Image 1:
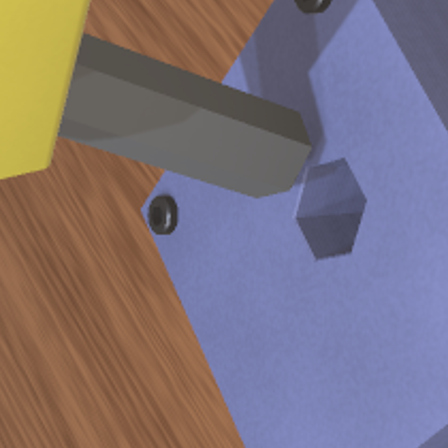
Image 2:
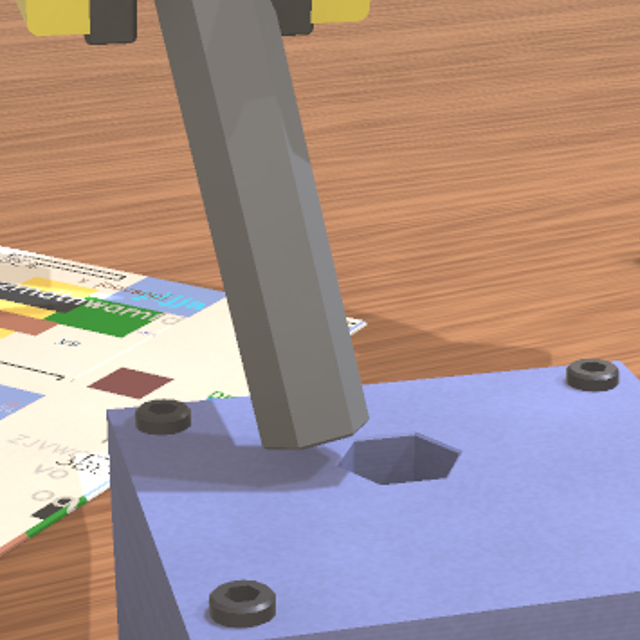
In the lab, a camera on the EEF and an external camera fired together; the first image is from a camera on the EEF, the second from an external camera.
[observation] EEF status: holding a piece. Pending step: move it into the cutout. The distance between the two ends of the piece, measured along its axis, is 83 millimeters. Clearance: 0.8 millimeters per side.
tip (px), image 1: (279, 156)
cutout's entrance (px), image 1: (327, 209)
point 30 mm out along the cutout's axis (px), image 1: (127, 227)
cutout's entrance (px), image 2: (398, 457)
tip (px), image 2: (317, 436)
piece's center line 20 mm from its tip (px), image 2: (273, 250)
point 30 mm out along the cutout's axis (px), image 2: (401, 187)
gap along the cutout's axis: 3.4 mm
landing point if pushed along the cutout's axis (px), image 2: (317, 465)
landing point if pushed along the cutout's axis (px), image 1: (301, 155)
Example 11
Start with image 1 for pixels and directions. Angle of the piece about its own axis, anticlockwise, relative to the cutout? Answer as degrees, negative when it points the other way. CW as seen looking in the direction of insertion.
0
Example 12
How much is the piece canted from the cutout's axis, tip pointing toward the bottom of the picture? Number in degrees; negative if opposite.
16
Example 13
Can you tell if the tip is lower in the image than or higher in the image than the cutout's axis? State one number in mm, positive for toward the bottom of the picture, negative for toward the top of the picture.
-7.1
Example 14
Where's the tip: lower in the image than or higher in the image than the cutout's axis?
higher
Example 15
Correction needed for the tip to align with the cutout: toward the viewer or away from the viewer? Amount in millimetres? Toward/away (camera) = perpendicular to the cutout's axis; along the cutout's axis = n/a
5.3 mm toward
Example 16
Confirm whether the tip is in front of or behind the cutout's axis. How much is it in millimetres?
5.3 mm behind
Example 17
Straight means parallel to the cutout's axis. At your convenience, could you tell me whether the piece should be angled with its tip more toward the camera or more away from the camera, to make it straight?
Toward
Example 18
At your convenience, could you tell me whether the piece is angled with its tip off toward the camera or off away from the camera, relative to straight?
Away
